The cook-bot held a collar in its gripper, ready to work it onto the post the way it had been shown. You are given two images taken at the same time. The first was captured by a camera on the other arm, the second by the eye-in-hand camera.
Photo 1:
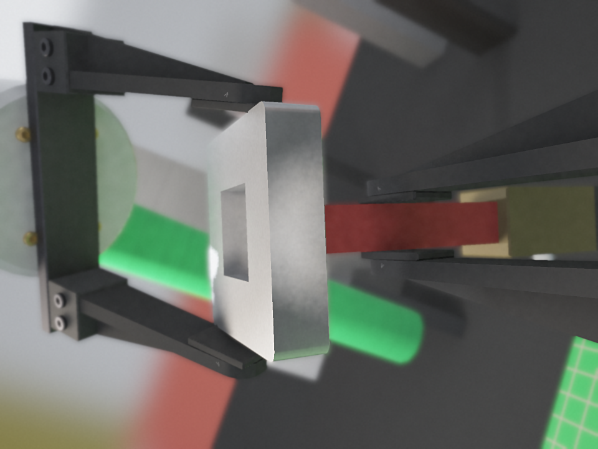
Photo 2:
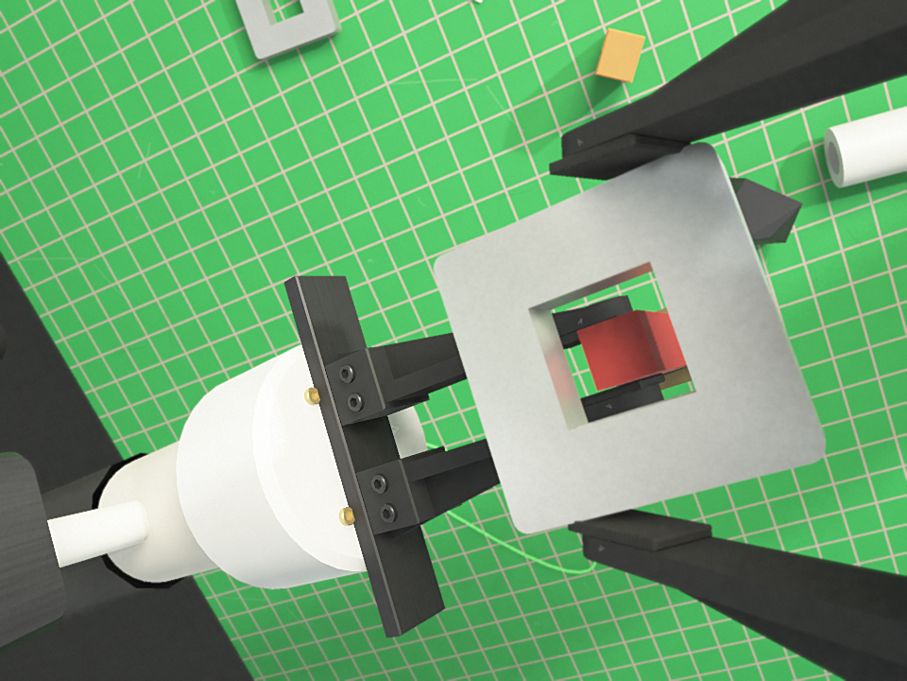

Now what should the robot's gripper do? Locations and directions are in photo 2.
It's lined up and straight, so push it straight on.
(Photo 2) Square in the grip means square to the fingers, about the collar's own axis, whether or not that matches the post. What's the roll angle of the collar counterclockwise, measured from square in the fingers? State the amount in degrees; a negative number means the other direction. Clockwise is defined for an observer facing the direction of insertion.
16
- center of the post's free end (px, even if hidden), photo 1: (299, 230)
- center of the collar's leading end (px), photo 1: (280, 231)
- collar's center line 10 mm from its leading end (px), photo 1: (243, 232)
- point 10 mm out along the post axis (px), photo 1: (262, 232)
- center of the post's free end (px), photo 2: (616, 350)
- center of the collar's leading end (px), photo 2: (625, 346)
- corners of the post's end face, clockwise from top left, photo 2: (576, 331), (636, 309), (658, 371), (597, 391)
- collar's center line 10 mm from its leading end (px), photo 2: (611, 348)
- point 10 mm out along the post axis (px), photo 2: (603, 352)
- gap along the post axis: 4.0 mm
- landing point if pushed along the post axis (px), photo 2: (630, 346)
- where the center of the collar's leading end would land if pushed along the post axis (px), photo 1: (295, 230)
